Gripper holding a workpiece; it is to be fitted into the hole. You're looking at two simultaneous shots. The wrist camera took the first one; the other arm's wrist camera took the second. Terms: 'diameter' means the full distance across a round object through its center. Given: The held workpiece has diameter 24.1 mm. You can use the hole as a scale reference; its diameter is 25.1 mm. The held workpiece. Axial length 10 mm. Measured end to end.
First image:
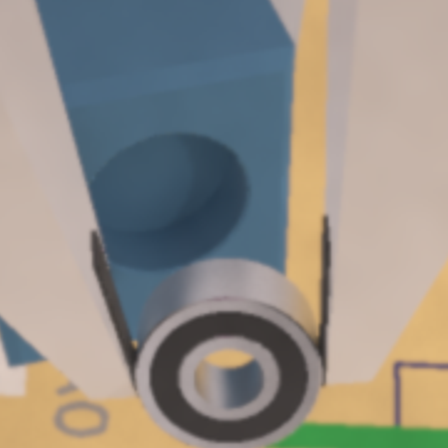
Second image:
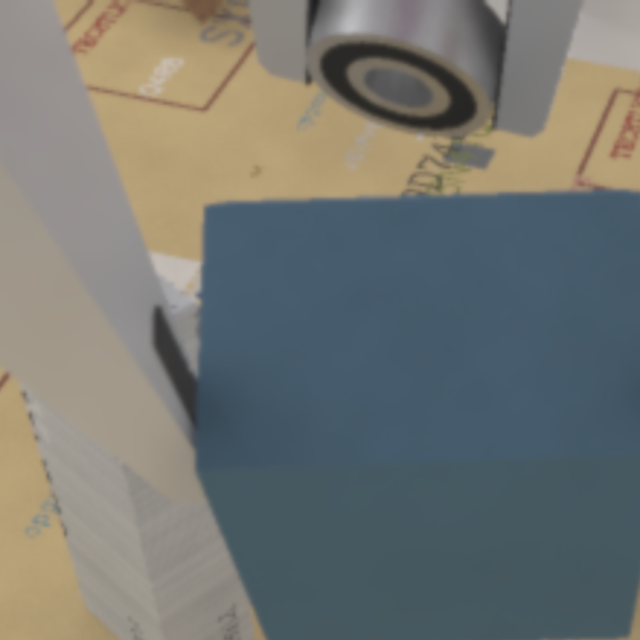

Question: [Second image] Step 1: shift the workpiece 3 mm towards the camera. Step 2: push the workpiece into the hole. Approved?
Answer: Not yet. That move goes the wrong way. Swing the workpiece's rear end 15 deg left and 15 deg away from the camera, pivoting on its leading end. Shift the workpiece 3 mm away from the camera. Then guide it straight in.
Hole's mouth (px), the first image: (167, 207)
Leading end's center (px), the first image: (227, 338)
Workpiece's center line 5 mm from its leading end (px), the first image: (228, 359)
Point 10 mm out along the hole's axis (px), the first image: (186, 253)
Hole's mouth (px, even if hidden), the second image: (403, 301)
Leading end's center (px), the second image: (398, 88)
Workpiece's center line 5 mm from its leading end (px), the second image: (408, 51)
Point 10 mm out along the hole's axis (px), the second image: (402, 232)
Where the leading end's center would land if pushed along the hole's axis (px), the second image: (402, 289)
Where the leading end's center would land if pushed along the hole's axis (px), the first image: (166, 193)
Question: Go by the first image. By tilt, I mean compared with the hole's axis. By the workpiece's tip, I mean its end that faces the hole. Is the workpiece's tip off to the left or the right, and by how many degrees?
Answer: The right, 12°
